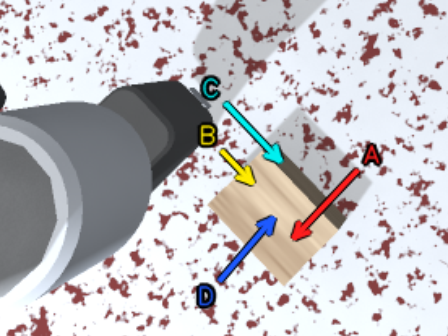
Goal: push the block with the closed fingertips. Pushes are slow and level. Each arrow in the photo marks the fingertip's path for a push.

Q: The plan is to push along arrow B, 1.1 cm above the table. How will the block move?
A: It slides along with almost no turn.
